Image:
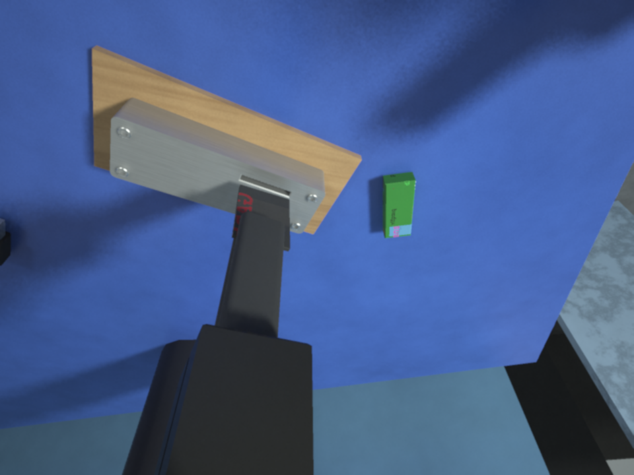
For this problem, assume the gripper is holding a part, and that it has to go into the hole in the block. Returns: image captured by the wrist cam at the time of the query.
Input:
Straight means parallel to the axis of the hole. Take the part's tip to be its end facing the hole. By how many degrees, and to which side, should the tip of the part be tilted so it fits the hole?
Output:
2.9° to the right
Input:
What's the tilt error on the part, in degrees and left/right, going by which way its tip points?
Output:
2.9° left
